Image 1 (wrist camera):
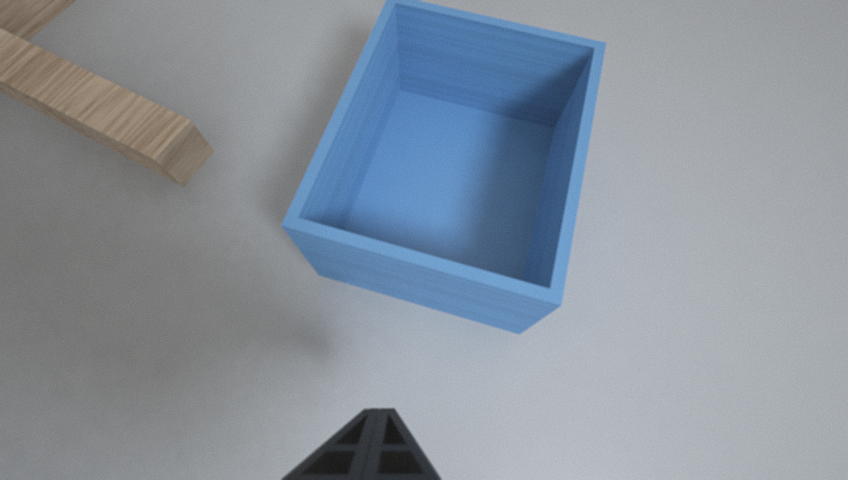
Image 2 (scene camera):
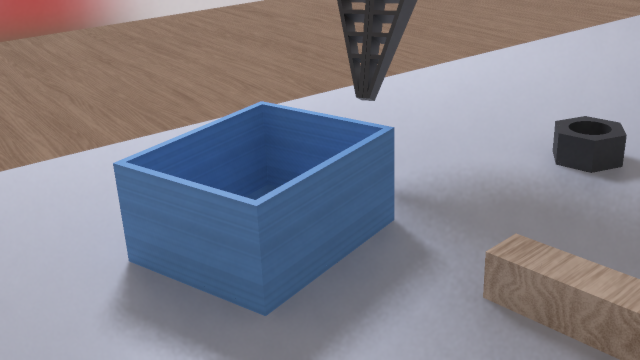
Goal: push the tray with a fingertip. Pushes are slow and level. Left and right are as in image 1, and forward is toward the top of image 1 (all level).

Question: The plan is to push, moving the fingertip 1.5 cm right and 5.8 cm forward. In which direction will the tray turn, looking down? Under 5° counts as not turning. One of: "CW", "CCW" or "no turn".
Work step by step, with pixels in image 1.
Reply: The push goes from (379, 430) to (434, 230).
In image 1, it goes mostly up.
The center of mass is at (453, 172). Projected to the push's height, it's at (459, 134).
The push's line passes through the center of mass.
Pushing up, through the center of mass, slides it with almost no turn.
Answer: no turn

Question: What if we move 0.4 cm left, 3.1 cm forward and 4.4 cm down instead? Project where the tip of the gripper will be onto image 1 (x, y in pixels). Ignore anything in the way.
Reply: (382, 337)

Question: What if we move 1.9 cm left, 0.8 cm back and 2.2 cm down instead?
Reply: (322, 454)

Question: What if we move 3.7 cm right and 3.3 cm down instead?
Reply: (495, 424)
